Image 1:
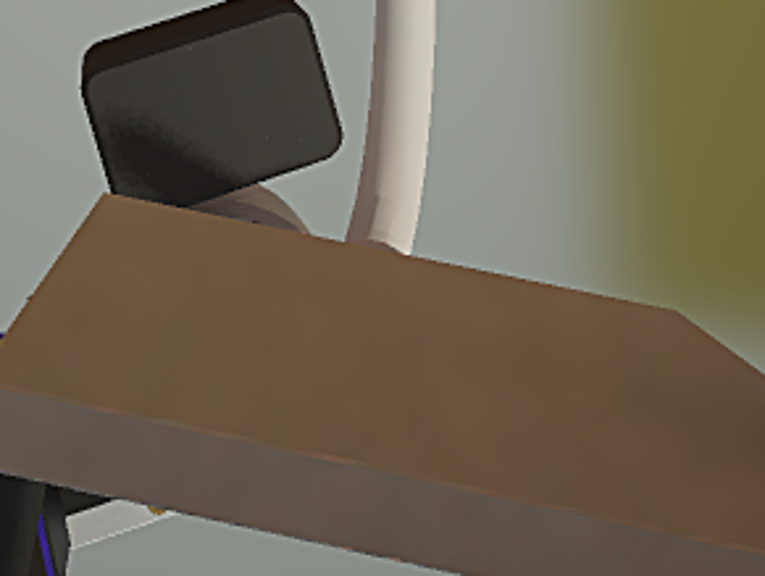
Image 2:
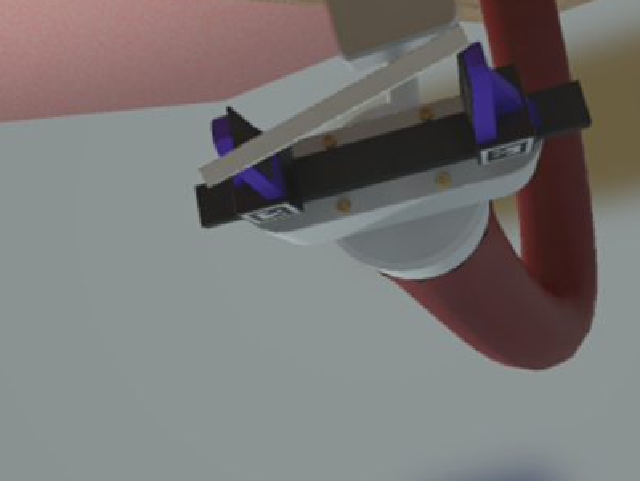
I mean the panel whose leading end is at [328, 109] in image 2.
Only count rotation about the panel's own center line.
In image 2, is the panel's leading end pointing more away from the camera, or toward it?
Toward
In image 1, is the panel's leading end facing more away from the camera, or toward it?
Away
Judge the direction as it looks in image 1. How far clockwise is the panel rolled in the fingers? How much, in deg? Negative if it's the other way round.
12
